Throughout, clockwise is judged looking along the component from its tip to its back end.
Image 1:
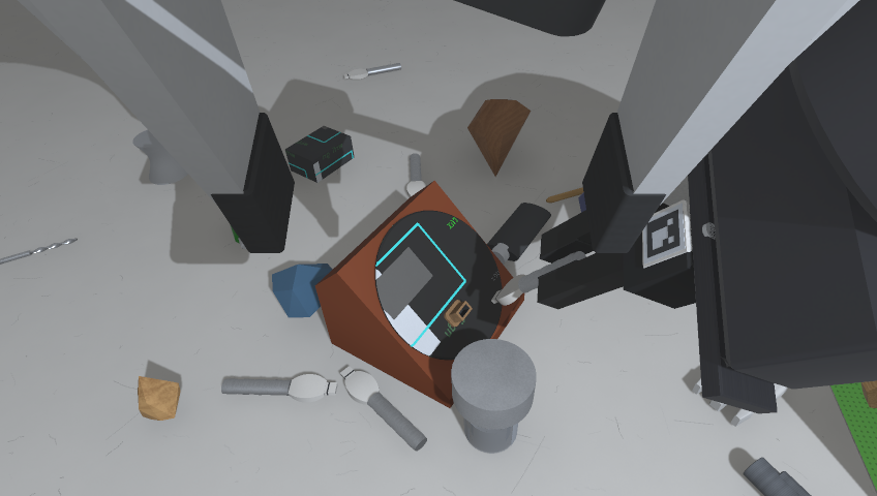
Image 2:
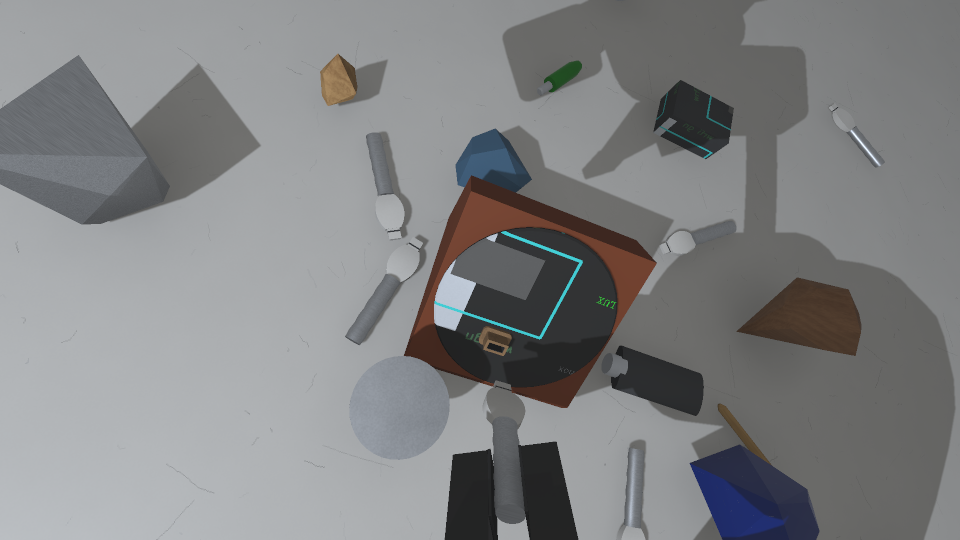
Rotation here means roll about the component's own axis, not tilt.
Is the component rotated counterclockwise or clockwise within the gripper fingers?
Counterclockwise

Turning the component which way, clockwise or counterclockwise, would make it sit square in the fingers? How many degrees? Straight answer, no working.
Clockwise, 28°
